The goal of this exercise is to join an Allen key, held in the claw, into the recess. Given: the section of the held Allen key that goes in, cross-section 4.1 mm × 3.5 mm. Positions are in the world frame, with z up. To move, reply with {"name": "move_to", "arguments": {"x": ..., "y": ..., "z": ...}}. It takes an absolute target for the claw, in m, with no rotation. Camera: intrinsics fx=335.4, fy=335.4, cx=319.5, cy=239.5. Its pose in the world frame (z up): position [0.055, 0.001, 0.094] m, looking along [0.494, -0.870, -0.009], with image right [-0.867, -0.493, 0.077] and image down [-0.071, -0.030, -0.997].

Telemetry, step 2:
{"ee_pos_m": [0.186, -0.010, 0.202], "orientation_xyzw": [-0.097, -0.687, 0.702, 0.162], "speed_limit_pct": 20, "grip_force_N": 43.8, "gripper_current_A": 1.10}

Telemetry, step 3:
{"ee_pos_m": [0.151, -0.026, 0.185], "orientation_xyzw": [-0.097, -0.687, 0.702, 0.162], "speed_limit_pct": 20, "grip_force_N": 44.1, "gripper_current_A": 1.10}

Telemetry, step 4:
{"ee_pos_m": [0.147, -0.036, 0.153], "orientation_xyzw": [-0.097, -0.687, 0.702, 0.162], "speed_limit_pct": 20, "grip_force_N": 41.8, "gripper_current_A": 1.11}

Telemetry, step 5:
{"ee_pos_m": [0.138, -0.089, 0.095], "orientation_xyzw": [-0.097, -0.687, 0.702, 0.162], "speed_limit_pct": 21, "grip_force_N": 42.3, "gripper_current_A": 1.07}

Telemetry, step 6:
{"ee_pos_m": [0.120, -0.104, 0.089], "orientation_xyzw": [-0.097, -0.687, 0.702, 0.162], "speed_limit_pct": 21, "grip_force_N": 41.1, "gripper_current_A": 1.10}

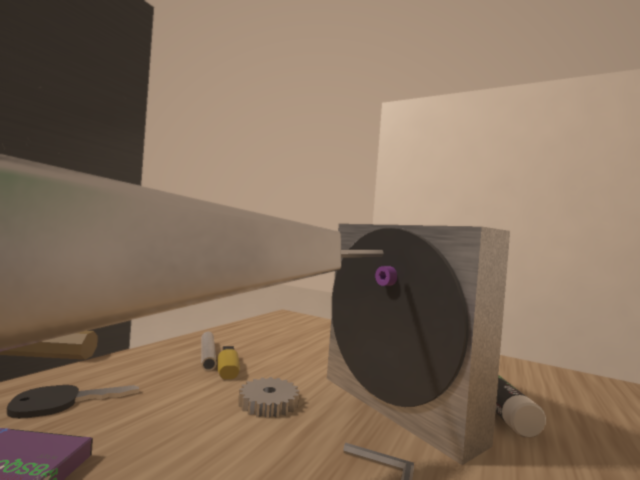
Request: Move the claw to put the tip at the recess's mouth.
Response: {"name": "move_to", "arguments": {"x": 0.121, "y": -0.112, "z": 0.077}}
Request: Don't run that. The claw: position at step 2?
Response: [0.186, -0.010, 0.202]
